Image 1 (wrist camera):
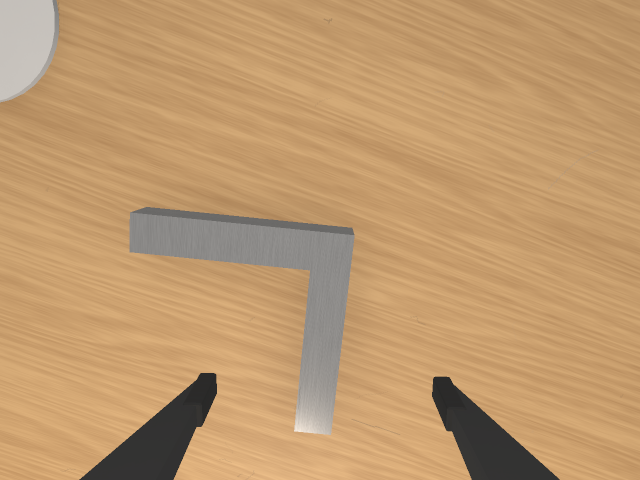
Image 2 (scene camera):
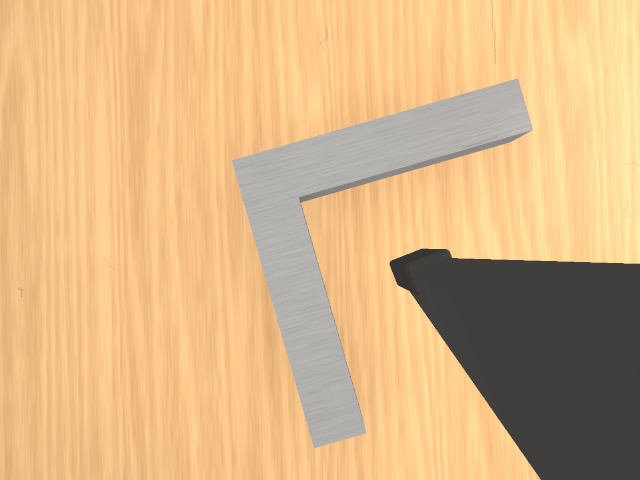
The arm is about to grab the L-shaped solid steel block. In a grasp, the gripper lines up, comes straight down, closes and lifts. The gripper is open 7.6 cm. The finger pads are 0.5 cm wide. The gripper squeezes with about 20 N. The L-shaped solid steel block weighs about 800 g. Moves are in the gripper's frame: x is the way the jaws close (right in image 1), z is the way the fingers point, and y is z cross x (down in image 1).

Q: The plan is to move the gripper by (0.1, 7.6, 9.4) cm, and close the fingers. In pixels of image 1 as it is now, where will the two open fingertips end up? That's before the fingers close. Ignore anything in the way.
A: (261, 417) and (389, 419)

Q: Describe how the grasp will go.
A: It swings in the fingers, since they grip too far from its center of mass.

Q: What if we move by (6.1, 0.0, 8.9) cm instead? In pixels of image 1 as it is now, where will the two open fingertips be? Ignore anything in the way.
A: (366, 300) and (506, 302)

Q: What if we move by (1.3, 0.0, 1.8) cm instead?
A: (261, 360) and (455, 363)

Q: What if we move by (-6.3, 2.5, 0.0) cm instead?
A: (48, 443) and (254, 446)
